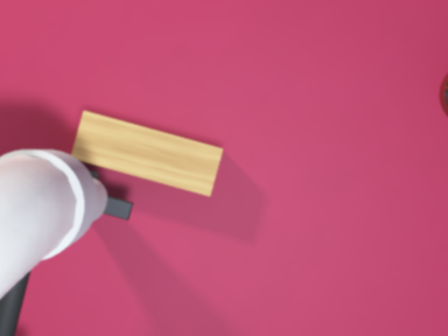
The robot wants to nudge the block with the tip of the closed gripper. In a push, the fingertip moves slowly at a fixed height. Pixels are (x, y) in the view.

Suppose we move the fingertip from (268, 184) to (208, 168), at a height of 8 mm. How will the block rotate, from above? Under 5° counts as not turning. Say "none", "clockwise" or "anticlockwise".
none
